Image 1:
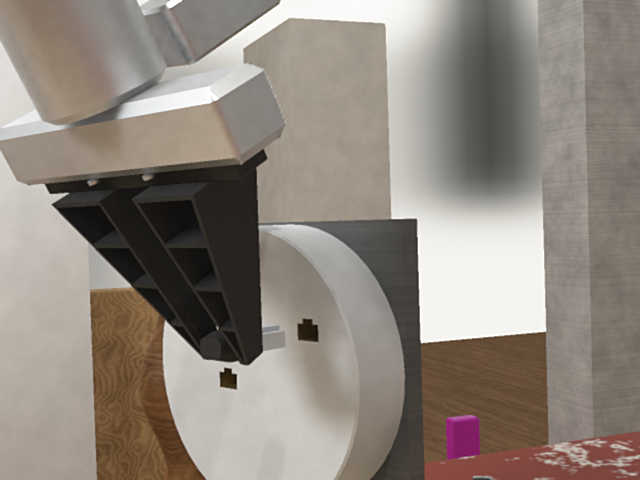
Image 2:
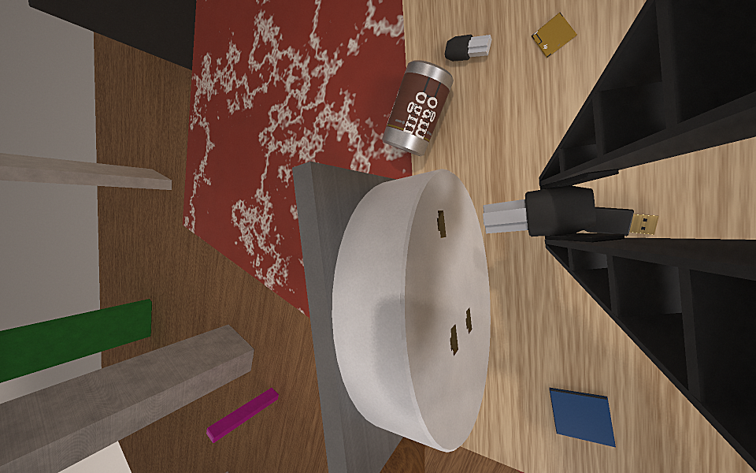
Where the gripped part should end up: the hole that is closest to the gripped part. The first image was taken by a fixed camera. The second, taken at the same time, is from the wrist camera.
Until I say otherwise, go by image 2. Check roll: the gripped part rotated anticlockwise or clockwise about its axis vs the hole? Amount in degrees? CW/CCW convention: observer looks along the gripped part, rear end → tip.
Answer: 0 deg
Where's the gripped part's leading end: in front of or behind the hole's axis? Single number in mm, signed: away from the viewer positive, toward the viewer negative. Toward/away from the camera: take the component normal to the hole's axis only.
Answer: 0.1
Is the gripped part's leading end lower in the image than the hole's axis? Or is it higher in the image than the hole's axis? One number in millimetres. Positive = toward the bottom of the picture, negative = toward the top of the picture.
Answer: 0.1
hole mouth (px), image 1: [307, 332]
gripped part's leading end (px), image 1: [275, 338]
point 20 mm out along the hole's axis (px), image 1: [273, 338]
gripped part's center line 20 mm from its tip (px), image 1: [239, 344]
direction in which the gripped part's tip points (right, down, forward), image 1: [0.69, -0.04, 0.72]
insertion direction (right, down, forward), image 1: [0.69, -0.04, 0.72]
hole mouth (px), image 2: [442, 224]
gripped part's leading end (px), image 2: [485, 219]
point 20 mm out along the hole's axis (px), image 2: [489, 218]
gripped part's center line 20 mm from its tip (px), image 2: [543, 212]
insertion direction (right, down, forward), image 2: [-0.82, 0.08, 0.56]
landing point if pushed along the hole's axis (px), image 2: [442, 224]
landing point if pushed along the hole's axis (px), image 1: [307, 332]
